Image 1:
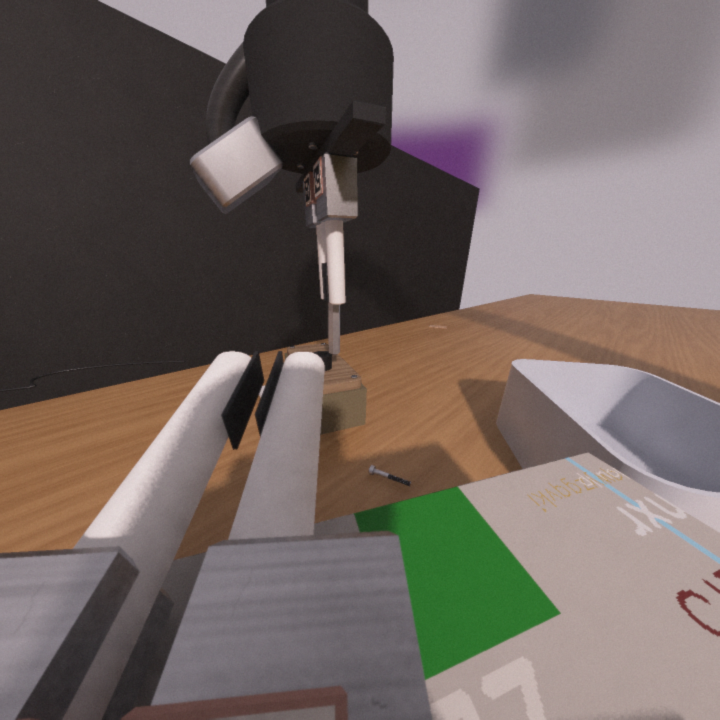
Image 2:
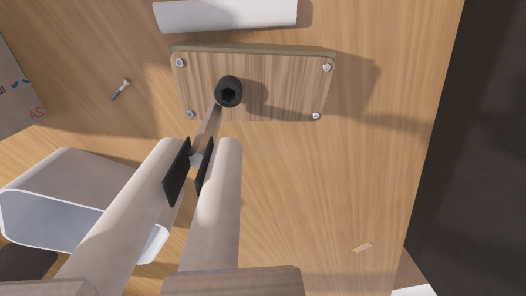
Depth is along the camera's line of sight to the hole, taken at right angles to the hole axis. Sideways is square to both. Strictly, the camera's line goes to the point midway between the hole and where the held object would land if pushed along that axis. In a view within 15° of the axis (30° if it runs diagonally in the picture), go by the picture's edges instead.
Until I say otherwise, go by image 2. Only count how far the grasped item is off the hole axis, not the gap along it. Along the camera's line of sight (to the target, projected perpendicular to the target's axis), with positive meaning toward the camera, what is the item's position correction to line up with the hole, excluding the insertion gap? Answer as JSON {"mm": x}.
{"mm": 10.4}
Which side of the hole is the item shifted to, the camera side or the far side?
The far side, 10.4 mm.
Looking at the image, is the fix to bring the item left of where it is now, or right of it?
The fix is to bring it right.
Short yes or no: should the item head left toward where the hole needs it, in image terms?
No
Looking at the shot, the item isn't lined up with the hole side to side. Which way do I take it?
Right
